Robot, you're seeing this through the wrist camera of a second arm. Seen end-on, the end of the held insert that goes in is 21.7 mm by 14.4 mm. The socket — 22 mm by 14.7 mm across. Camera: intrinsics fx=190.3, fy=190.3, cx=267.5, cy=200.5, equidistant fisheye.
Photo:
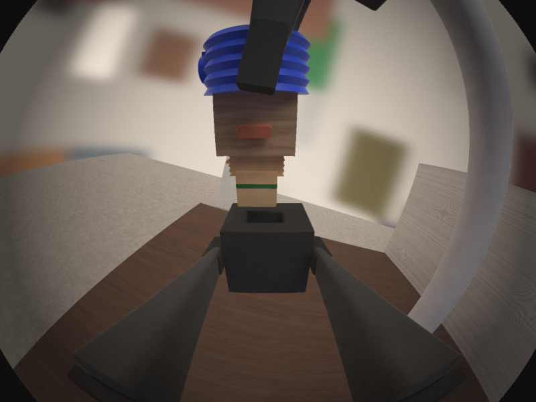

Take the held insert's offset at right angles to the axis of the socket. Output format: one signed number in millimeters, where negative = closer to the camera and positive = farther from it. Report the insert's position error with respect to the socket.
3.7
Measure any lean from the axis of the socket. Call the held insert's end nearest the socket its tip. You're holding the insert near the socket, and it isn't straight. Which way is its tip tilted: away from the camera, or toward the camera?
away
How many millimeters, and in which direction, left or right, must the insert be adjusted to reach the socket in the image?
4.1 mm, right
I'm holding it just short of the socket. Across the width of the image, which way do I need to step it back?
To the right.
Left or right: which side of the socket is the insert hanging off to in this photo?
left
